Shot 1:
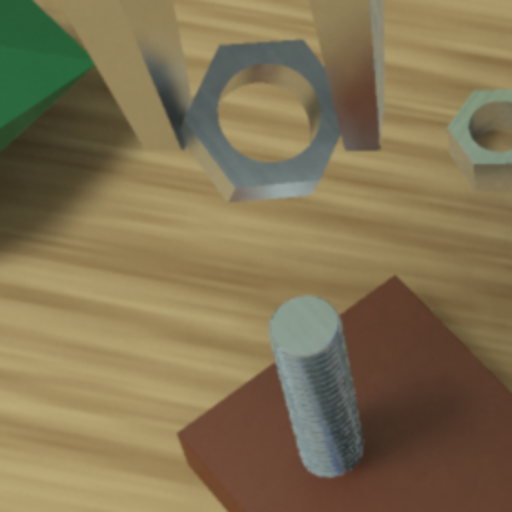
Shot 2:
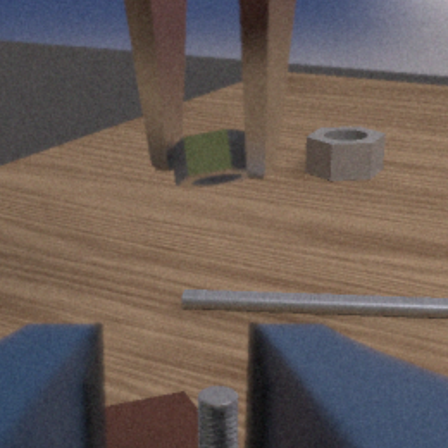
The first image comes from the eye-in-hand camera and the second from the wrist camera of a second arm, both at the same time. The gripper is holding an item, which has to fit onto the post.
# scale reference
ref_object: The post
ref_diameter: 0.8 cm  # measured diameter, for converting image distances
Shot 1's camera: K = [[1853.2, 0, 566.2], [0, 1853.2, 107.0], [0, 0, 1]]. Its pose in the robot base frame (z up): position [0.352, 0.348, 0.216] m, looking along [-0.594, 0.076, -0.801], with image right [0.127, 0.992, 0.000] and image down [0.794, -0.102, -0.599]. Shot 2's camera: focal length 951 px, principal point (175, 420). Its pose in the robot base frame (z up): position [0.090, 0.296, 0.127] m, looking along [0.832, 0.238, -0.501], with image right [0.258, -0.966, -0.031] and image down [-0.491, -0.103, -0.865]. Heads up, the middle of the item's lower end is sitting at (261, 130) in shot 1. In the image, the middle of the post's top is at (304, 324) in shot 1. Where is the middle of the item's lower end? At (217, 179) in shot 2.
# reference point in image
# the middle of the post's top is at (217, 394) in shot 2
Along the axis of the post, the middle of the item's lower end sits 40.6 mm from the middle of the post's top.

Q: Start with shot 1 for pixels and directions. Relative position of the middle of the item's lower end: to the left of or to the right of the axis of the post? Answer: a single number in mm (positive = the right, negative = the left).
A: 0.0
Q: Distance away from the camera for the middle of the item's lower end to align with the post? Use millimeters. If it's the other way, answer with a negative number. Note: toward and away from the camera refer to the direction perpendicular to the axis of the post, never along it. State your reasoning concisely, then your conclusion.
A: Shot 1: leading end at (261, 130), post at (304, 324)
Shot 2: leading end at (217, 179), post at (217, 394)
Let g be the gap along the axis, d the offset away from shot 1's camera, and s the offset to the right in shot 1
s ≈ 0.0 mm
In shot 1 it looks 18.0 mm out along the axis: 0.52 g + 0.86 d = 18.0
In shot 2 it looks 37.4 mm out along the axis: 0.88 g - 0.48 d + 0.04 s = 37.4
Solving: g = 40.5 mm, d = -3.6 mm
Final answer: 3.6
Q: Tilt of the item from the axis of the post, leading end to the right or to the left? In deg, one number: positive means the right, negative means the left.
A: -9
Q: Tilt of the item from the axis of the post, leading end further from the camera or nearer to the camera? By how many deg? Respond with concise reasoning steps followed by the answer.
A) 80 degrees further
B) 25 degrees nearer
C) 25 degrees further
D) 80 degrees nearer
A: Leading end at (261, 130)
10 mm back along its center line: (273, 103)
If it were straight, that would be at (245, 62)
The difference has a component of 38.6 px nearer to the camera
At about 9.11 px/mm, that's 38.6 / 9.11 = 4.2 mm
Its top leans asin(4.2 / 10) = 25° that way, so its leading end points further from the camera
Final answer: C
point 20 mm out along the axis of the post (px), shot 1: (281, 224)
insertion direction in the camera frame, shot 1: [0.00, 0.60, 0.80]
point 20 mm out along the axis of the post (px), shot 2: (216, 297)
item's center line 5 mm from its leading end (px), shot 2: (213, 150)
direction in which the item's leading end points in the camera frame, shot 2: [0.13, 0.99, 0.07]
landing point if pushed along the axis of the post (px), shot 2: (219, 386)
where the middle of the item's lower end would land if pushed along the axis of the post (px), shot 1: (310, 351)
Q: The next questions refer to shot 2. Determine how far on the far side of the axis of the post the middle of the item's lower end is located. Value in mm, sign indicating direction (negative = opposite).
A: 3.5
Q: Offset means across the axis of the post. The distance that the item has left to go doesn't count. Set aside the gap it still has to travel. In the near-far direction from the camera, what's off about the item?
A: It's too far from the camera.
